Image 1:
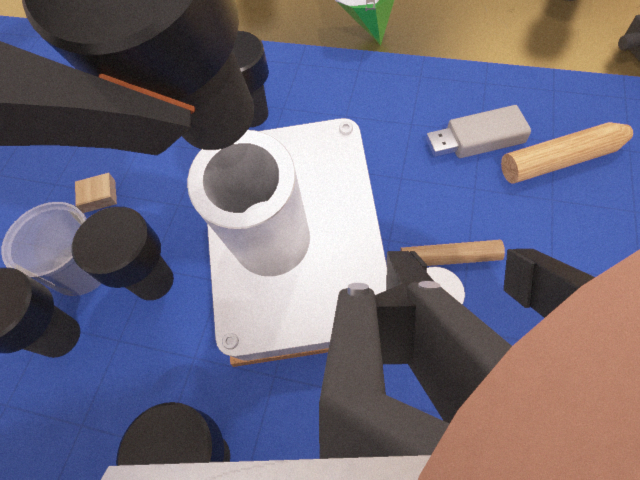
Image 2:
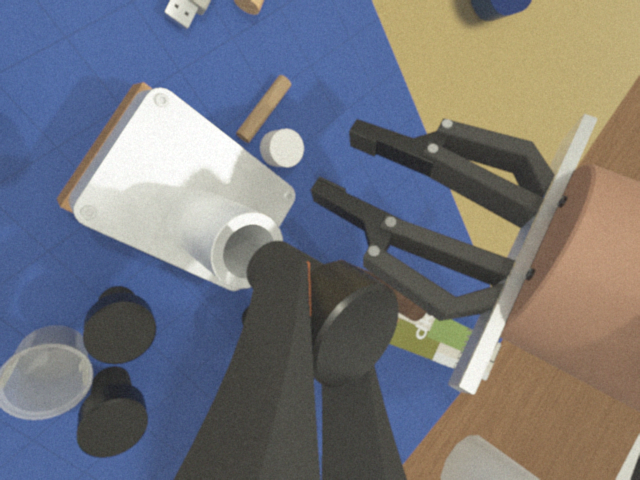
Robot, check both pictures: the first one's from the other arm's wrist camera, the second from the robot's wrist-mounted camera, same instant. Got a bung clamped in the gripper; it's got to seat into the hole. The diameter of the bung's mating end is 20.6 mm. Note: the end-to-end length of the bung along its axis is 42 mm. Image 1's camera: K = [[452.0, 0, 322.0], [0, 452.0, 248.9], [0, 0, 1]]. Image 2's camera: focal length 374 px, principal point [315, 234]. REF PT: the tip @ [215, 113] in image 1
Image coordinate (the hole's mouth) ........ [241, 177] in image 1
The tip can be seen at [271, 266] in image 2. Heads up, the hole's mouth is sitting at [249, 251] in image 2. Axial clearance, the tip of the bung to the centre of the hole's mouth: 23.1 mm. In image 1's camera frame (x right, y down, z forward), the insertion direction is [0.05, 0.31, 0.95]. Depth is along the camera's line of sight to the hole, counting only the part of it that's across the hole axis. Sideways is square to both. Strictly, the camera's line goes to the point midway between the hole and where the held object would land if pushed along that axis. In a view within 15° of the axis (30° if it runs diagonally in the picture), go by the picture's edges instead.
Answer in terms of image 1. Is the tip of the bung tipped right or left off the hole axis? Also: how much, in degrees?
right, 6.0°
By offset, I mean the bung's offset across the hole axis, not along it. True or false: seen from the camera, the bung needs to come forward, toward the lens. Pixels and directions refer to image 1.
True
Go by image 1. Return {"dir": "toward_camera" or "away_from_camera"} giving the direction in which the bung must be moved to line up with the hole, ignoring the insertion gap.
{"dir": "toward_camera"}
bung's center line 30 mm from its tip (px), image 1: [151, 21]
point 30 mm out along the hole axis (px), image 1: [209, 112]
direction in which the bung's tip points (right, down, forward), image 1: [0.13, 0.22, 0.97]
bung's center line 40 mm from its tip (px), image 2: [355, 334]
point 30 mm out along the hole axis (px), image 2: [293, 278]
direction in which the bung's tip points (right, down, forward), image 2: [-0.60, -0.36, 0.72]
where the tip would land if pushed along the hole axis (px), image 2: [240, 247]
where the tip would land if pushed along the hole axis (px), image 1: [238, 162]
